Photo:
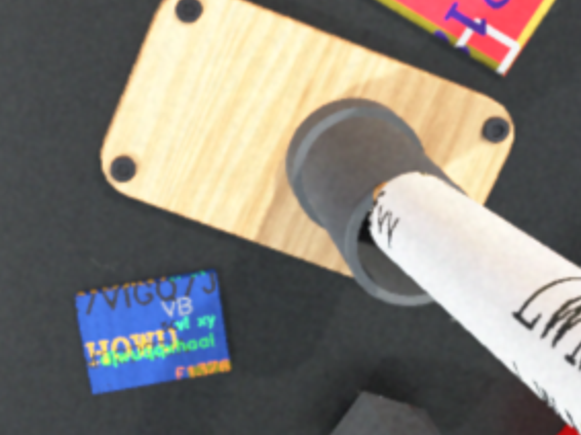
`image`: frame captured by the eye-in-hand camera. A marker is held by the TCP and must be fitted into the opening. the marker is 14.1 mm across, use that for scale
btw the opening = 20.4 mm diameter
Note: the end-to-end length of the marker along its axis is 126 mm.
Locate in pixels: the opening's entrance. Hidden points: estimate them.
[414, 241]
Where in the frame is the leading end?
[377, 188]
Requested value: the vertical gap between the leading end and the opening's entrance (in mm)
0
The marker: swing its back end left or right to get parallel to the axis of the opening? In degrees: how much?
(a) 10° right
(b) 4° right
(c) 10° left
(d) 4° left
d
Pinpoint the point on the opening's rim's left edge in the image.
[356, 242]
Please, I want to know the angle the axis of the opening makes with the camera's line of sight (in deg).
27
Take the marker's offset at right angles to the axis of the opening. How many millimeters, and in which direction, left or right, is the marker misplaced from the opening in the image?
7 mm, left
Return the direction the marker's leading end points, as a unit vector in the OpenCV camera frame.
[-0.12, -0.16, 0.98]
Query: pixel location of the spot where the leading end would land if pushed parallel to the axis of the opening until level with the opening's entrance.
[377, 188]
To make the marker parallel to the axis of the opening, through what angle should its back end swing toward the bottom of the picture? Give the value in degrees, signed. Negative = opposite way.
4
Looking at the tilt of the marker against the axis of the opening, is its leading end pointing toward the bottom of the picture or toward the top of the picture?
Down
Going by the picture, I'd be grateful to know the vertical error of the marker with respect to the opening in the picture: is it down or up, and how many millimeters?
Up, 10 mm
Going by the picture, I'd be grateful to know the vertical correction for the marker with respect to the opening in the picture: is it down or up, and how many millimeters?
Down, 10 mm
